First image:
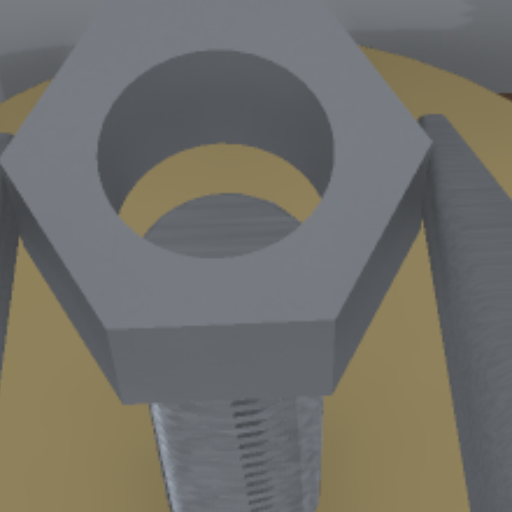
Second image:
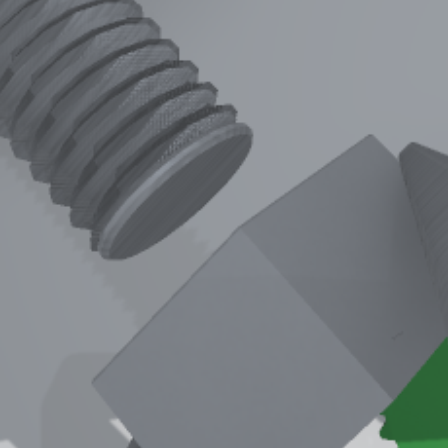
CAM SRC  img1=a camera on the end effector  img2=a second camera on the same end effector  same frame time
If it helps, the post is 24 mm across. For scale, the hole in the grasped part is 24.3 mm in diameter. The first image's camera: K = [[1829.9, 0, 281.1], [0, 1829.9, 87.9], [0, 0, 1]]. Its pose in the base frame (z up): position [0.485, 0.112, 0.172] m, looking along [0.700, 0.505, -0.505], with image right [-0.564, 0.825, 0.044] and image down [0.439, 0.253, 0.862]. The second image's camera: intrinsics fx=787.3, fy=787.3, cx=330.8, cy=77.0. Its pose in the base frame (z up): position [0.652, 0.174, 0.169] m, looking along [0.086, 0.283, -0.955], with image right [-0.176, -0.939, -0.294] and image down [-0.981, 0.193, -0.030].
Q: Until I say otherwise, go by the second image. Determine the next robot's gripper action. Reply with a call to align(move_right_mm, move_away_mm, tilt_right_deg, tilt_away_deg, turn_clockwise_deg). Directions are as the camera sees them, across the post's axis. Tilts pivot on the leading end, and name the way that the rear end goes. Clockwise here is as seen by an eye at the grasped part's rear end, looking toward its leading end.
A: align(0.1, 0.0, 0, 0, 0)
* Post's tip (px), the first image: [225, 278]
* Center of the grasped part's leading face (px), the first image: [222, 238]
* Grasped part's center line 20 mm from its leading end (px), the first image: [215, 152]
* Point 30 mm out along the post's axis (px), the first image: [215, 157]
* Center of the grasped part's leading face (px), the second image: [242, 265]
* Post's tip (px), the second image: [184, 197]
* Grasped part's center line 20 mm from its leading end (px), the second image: [359, 398]
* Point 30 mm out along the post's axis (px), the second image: [354, 392]
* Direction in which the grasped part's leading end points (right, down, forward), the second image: [-0.68, -0.70, 0.22]
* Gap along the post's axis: 10.9 mm
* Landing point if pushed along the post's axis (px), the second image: [183, 197]
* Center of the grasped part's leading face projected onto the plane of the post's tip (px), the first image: [226, 278]
